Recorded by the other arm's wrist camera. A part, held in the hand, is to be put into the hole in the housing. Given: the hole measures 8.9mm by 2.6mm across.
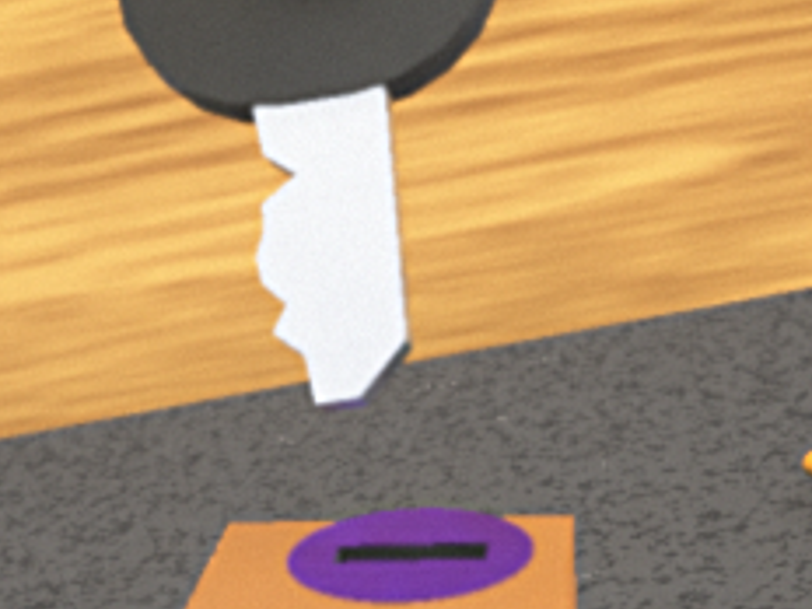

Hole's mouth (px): (411, 553)
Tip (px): (342, 404)
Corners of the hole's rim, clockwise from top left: (338, 546), (488, 542), (486, 560), (332, 563)
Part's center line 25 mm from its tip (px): (315, 22)
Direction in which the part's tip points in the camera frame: [0.14, 0.92, -0.37]
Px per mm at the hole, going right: 17.2
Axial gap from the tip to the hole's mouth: 9.1 mm
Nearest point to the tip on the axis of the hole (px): (407, 404)
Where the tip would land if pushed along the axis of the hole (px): (347, 553)
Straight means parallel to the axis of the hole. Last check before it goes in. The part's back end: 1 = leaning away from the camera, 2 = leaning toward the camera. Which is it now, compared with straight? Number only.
1
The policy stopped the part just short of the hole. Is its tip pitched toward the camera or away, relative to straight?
Its tip is pitched toward the camera.
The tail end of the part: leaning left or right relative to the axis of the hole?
Left
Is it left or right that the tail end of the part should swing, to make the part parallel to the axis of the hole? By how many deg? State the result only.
Right, 2°
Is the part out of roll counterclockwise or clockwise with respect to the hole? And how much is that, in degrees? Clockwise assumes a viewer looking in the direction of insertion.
Clockwise, 6°
